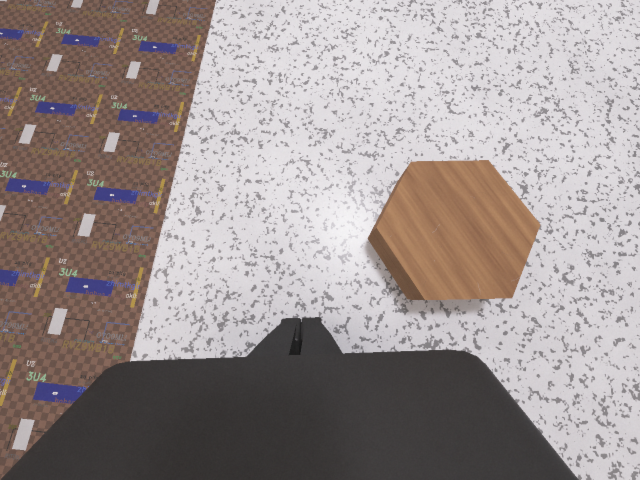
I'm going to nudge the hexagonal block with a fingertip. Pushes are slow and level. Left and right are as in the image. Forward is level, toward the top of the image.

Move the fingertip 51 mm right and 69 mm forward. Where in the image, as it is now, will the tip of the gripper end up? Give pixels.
[385, 208]

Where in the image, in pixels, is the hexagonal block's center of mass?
[446, 232]

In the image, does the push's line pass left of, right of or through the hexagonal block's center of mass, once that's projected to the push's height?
Left of it

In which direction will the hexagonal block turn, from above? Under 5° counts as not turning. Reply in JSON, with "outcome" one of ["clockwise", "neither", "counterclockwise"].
{"outcome": "clockwise"}
